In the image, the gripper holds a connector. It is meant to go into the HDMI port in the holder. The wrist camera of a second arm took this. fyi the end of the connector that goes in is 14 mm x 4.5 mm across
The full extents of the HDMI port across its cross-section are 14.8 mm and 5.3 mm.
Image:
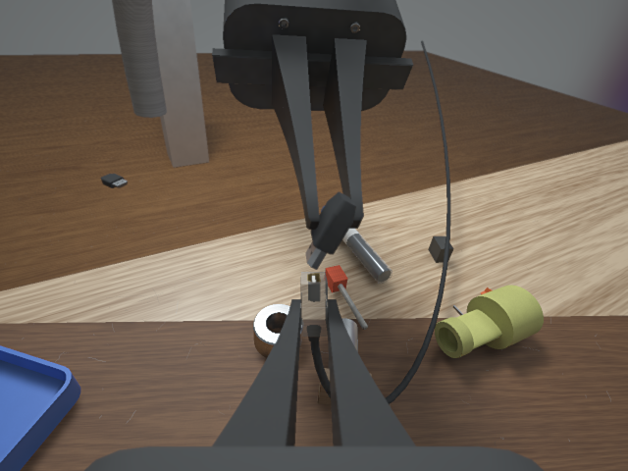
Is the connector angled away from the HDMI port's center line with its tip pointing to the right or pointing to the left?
left
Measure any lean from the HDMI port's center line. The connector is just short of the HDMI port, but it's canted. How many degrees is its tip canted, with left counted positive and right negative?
+29°
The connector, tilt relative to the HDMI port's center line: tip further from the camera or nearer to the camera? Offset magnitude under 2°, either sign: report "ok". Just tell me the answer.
further
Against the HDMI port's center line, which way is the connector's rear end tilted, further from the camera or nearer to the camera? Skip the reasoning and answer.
nearer
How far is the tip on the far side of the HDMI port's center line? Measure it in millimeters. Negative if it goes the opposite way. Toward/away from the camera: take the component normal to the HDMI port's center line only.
-10.8
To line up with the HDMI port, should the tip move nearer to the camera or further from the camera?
further
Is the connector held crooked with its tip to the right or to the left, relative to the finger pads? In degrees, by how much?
left, 27°
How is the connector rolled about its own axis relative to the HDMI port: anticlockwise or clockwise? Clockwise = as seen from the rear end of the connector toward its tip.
anticlockwise
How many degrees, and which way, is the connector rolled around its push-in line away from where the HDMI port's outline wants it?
7° counterclockwise.
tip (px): (310, 260)
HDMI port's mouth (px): (313, 277)
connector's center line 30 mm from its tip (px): (346, 199)
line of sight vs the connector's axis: 70°
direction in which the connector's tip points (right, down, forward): [-0.48, 0.83, 0.28]
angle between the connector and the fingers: 55°
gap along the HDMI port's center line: 10.2 mm
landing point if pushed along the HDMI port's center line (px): (310, 284)
